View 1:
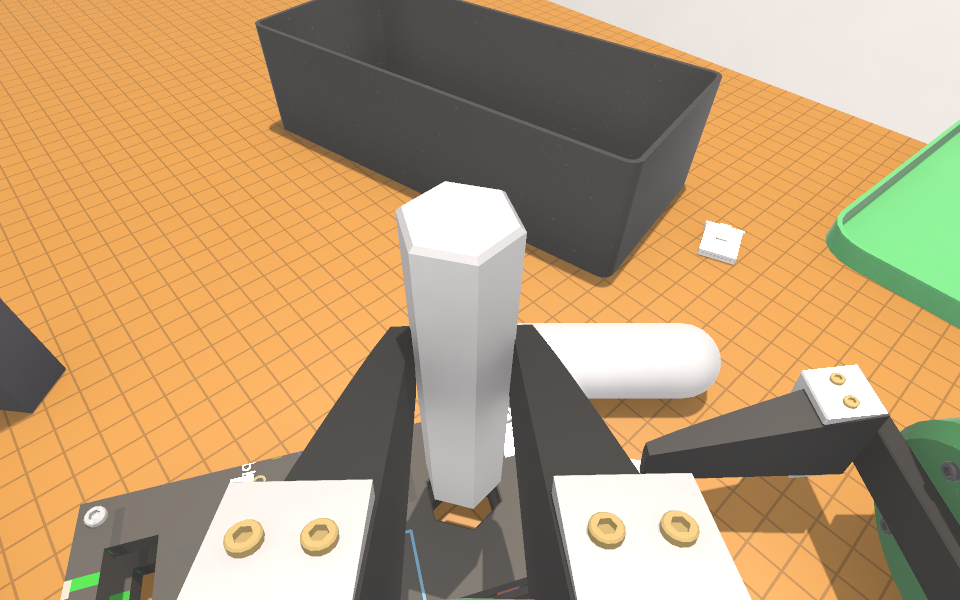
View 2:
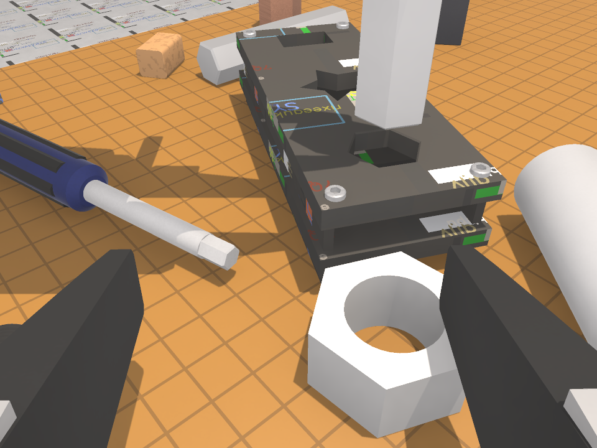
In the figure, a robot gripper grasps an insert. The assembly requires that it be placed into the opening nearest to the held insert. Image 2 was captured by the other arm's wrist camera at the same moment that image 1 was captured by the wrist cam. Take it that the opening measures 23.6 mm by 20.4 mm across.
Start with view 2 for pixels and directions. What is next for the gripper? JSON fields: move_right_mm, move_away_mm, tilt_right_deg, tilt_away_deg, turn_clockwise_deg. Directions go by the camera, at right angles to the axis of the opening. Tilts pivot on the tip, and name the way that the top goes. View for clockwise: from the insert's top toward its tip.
{"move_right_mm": -0.4, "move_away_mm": -0.2, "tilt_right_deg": 0, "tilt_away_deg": 0, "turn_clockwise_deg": 0}

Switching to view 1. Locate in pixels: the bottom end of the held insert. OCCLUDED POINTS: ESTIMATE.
(463, 473)

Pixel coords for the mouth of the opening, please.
(463, 491)

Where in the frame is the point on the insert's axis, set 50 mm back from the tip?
(461, 373)

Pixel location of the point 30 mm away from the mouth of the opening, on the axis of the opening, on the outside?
(463, 443)

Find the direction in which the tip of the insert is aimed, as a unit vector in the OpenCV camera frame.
[-0.01, 0.68, 0.74]

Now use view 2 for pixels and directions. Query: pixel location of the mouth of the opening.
(384, 146)

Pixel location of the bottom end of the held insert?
(389, 113)

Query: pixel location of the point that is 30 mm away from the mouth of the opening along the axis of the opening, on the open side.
(395, 52)

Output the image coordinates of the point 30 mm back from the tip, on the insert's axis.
(402, 9)

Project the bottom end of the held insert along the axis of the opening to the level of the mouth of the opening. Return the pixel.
(385, 146)

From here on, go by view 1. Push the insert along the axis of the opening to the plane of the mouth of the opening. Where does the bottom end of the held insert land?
(463, 489)
